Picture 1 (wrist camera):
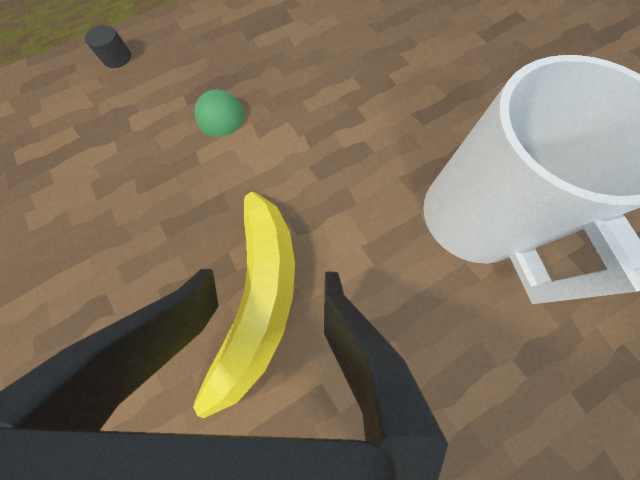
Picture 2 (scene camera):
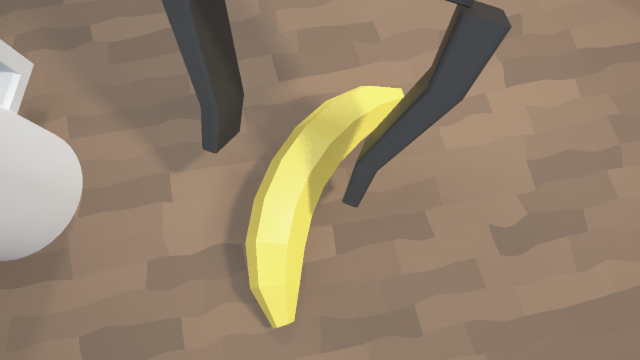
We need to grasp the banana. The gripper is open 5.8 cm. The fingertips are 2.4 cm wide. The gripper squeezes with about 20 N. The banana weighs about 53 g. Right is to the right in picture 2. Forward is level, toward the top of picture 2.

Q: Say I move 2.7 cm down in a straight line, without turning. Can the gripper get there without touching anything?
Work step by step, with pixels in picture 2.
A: Path of the gripper's tip: (287, 163) to (292, 178)
Height above the table: 2.6 cm to 0.0 cm
After 1.9 cm, a finger hits the table at (361, 186).
Answer: No.
